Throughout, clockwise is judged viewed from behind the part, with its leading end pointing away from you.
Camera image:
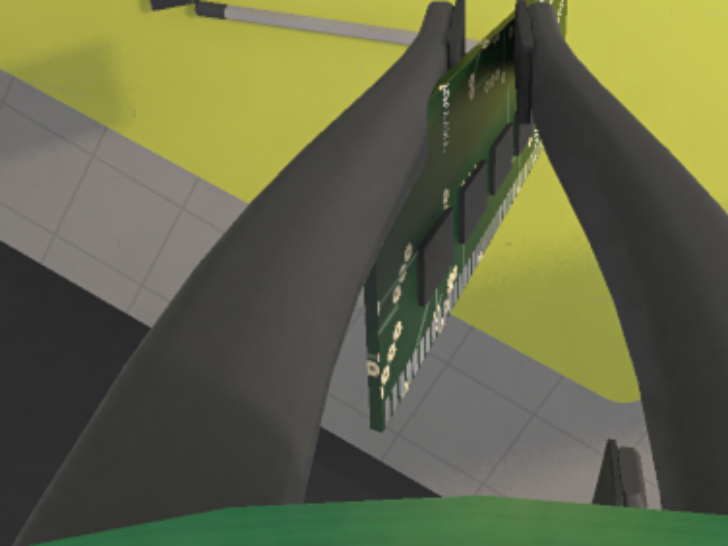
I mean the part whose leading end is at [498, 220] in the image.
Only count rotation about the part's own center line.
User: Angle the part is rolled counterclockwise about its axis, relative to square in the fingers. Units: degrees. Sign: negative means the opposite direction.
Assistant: -18
